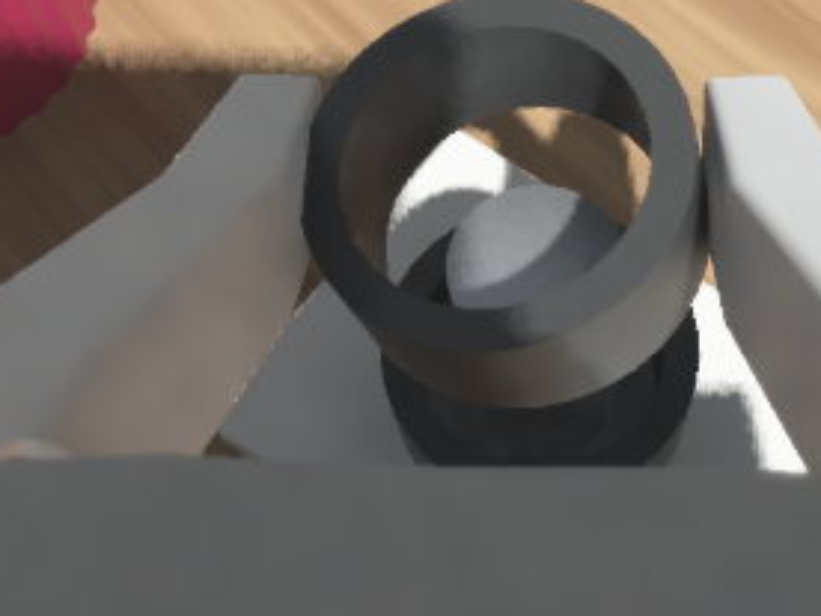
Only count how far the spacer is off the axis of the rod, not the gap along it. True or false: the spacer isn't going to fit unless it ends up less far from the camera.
True
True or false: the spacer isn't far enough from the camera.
False
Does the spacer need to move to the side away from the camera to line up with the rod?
No
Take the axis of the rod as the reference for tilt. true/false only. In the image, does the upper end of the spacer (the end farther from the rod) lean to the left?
true
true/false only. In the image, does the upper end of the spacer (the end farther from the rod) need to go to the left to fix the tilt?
false
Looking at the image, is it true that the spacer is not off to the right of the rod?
Yes
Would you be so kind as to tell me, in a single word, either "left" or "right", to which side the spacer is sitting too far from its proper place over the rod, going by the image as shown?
left
